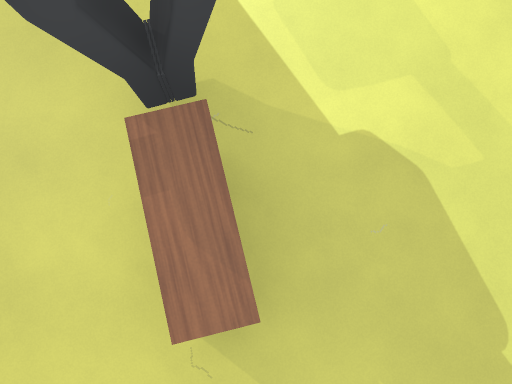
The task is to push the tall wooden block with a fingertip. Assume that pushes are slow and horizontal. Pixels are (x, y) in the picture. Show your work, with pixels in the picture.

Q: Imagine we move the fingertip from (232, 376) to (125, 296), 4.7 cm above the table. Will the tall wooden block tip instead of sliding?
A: Center of mass: (200, 230)
The push is 4.7 cm up, and the edge of the base is 3.5 cm past the center of mass.
Tipping takes table friction over about 0.7, and most tables have less.
Answer: No.
